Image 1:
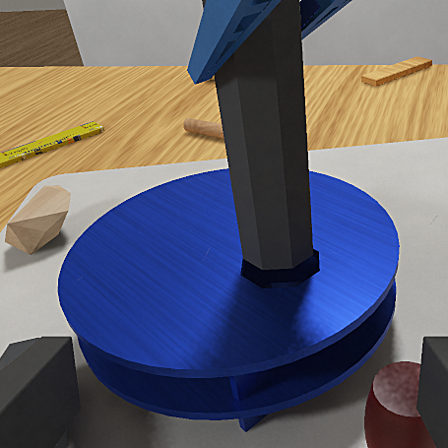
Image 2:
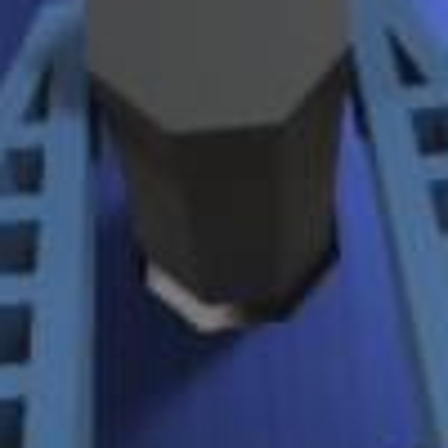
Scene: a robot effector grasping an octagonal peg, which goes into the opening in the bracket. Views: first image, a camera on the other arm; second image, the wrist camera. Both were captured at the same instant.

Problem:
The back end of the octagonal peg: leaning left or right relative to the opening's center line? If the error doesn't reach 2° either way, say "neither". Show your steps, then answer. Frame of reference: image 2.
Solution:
Tip at (234, 217)
50 mm back along its center line: (224, 106)
If it were straight, that would be at (223, 107)
The difference has a component of 1.8 px right
At about 9.48 px/mm, that's 1.8 / 9.48 = 0.2 mm
Its back end leans asin(0.2 / 50) = 0° that way
Answer: neither
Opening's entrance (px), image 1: (280, 263)
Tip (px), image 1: (278, 248)
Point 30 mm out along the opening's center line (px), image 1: (272, 186)
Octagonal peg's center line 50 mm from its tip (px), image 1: (263, 102)
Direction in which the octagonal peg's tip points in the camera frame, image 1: [0.09, 0.78, 0.62]
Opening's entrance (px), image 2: (236, 229)
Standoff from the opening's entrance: 6.2 mm
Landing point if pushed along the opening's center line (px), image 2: (236, 227)
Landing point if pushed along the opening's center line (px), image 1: (280, 262)
